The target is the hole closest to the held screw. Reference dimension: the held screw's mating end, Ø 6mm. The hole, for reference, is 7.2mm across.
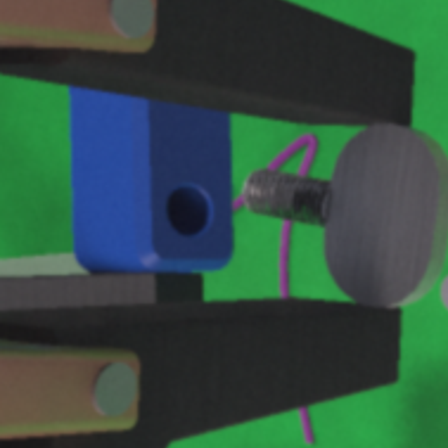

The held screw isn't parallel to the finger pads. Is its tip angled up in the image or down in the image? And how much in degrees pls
6° up
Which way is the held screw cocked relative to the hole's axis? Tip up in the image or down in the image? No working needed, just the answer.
up
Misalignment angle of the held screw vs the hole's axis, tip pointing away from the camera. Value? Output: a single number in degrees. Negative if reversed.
-9
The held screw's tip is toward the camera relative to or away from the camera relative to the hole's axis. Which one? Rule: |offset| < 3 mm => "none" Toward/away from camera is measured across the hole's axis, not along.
toward
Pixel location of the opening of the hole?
[190, 210]
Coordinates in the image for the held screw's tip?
[258, 190]
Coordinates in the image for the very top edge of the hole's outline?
[186, 185]
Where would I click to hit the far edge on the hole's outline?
[211, 208]
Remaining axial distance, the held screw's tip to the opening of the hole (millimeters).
26.3 mm
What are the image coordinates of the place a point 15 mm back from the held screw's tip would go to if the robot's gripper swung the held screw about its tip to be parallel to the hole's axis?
[342, 182]
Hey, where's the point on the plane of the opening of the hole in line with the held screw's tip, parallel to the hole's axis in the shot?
[129, 203]
